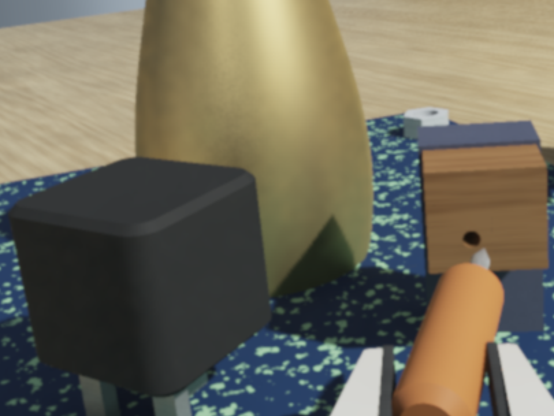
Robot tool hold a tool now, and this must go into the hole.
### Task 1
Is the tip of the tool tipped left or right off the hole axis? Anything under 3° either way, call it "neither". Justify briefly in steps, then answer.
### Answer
Tip at (483, 249)
50 mm back along its center line: (440, 387)
If it were straight, that would be at (510, 384)
The difference has a component of 69.0 px left
At about 6.73 px/mm, that's 69.0 / 6.73 = 10.3 mm
Its back end leans asin(10.3 / 50) = 12° that way, so its tip points right
=> Right
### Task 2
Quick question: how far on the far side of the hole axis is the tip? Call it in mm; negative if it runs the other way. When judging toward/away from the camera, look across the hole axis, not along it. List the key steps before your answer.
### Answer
Tip at (483, 249), hole at (471, 239)
Gap along the axis ≈ 17.2 mm
Pushed straight in, it lands at (477, 218)
Its miss has a component of 19.1 px to the near side
Scale that way ≈ 4.15 px/mm
Offset = 19.1 / 4.15 = 4.6 mm
=> -4.6
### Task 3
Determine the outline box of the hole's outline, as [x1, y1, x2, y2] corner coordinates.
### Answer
[462, 230, 480, 247]
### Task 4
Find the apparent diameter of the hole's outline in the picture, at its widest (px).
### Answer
18
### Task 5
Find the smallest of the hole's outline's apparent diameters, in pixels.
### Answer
17
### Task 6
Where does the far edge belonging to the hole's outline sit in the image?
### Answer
(473, 247)
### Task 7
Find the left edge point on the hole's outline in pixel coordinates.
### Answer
(462, 240)
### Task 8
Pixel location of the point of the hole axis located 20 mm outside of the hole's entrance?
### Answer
(477, 277)
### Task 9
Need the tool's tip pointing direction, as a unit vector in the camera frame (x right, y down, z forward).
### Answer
[0.26, -0.30, 0.92]
